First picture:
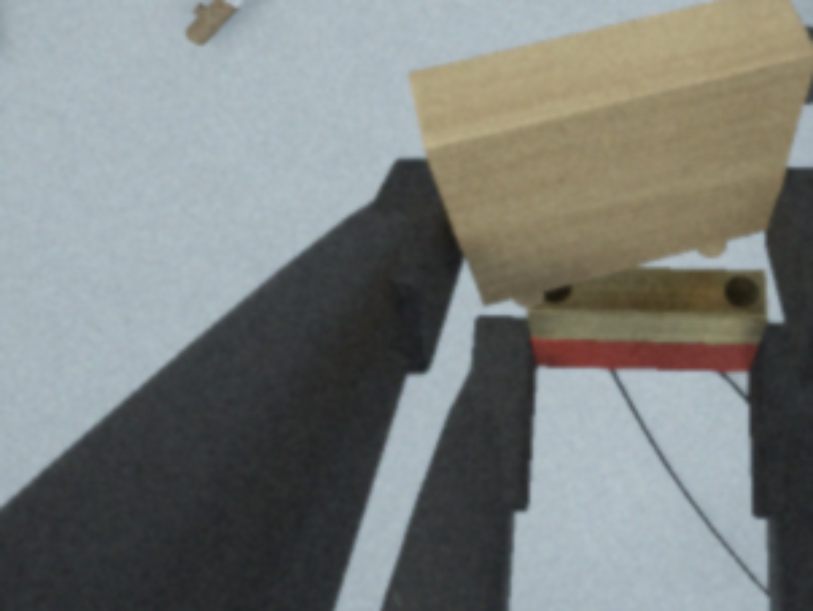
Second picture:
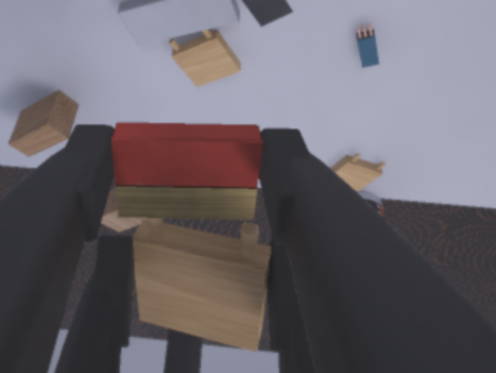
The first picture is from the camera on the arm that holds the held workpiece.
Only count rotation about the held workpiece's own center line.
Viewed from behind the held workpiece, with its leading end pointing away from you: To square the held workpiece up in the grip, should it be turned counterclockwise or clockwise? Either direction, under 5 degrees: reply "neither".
clockwise

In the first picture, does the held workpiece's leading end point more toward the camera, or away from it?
away
